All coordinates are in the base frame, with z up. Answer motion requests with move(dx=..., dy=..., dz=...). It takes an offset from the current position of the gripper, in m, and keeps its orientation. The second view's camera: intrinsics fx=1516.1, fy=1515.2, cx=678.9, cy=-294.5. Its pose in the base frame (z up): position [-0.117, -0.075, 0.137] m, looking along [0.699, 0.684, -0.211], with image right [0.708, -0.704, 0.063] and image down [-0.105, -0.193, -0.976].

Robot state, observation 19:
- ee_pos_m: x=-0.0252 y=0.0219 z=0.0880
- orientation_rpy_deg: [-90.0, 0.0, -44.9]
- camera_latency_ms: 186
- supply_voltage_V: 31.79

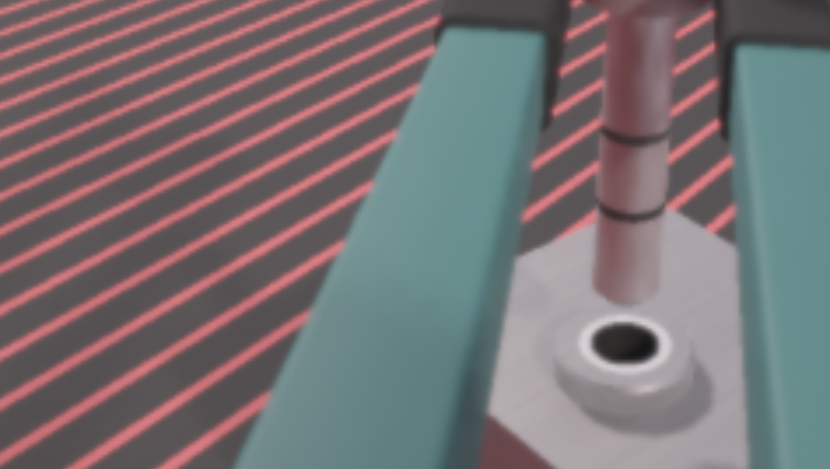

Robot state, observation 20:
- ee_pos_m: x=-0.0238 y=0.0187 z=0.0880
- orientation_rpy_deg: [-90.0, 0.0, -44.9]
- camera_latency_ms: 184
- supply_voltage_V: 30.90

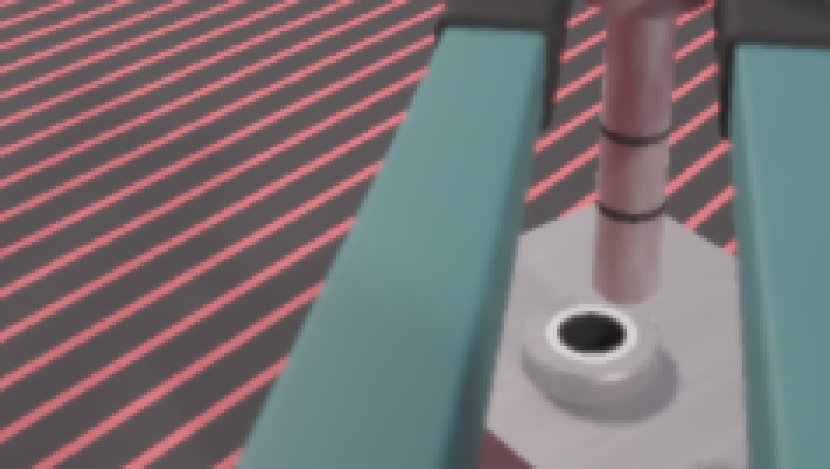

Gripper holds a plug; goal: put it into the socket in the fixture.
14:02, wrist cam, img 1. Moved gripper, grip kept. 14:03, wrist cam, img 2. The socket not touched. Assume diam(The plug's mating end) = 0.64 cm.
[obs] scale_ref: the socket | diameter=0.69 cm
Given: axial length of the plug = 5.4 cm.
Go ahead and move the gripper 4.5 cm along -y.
move(dx=0.0000, dy=-0.0450, dz=0.0000)
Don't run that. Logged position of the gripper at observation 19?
x=-0.0252 y=0.0219 z=0.0880
